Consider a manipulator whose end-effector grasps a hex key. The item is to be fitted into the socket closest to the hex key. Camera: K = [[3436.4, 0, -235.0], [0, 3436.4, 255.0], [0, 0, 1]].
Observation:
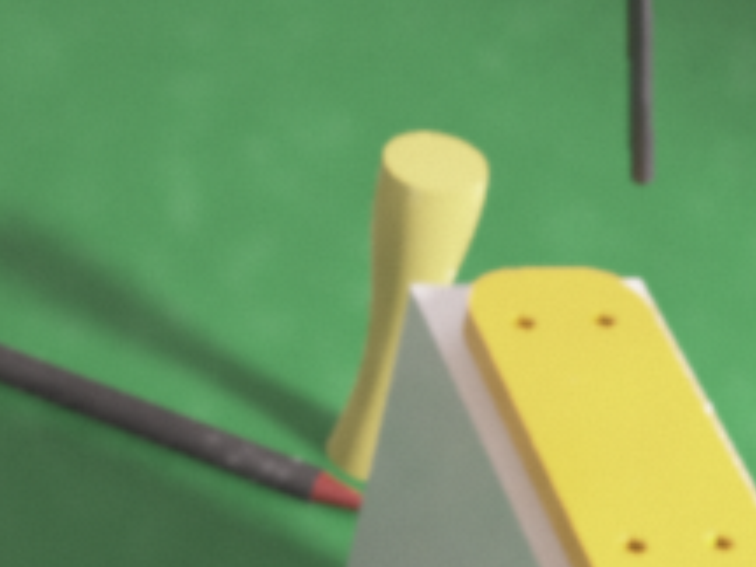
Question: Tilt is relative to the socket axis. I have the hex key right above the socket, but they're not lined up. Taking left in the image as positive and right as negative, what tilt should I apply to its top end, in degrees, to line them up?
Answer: -13°
